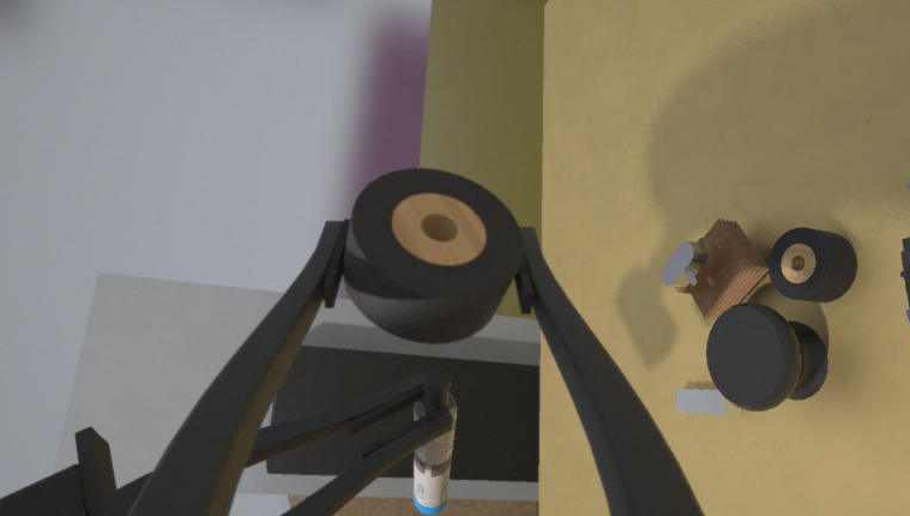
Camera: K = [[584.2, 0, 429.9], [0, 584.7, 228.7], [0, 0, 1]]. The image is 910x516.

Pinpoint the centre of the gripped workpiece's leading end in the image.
(423, 275)

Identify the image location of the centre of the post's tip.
(437, 376)

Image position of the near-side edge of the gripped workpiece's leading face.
(418, 344)

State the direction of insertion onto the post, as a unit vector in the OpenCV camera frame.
[-0.02, 0.70, 0.72]

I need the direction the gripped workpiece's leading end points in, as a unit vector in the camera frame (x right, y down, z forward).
[-0.22, 0.67, 0.71]

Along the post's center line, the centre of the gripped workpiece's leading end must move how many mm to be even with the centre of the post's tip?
65 mm

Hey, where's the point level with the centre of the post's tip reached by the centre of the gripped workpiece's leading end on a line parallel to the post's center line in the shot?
(420, 392)

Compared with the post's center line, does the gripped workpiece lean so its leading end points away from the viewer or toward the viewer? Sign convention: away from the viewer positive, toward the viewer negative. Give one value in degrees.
0.2

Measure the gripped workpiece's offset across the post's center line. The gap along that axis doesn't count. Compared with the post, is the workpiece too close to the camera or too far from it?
Too close

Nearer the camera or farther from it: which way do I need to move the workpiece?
Farther from it.

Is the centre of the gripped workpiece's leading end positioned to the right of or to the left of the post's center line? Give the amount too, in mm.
6 mm left

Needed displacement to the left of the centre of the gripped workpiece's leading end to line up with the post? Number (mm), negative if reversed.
-6

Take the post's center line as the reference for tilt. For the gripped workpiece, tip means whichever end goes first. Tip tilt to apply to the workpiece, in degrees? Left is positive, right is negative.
-11.5°

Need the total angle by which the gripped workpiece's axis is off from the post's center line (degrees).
11.5
